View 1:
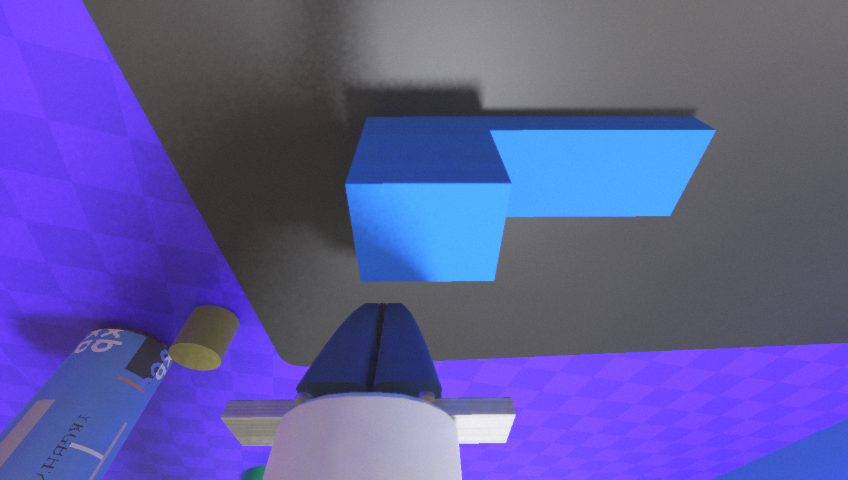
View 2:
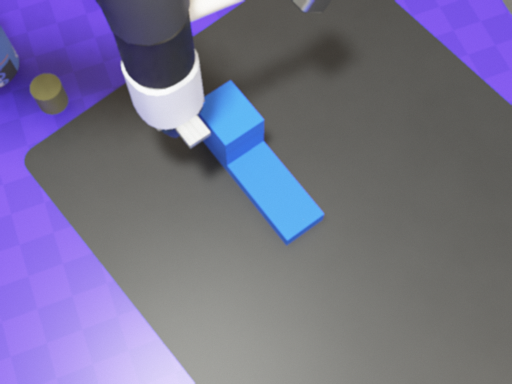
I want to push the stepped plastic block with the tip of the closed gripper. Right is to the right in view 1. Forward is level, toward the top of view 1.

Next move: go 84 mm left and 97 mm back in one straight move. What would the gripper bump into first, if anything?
Nothing
